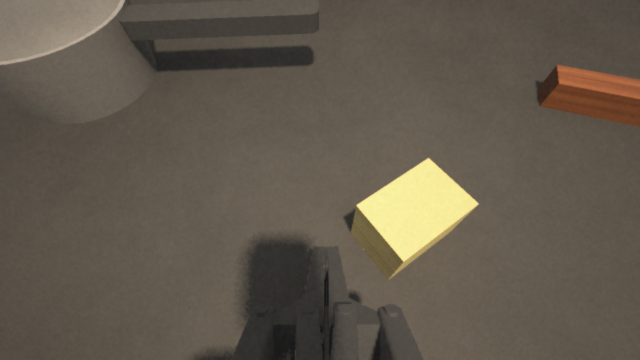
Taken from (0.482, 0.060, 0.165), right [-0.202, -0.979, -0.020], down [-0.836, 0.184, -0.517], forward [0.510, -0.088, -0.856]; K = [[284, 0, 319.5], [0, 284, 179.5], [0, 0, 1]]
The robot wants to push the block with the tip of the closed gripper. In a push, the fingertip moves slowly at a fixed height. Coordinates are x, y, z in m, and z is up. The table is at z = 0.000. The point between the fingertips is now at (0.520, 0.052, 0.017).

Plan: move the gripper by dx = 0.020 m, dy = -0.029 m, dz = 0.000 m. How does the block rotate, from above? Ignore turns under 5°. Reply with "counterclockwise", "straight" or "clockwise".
clockwise

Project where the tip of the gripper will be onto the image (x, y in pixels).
(368, 218)
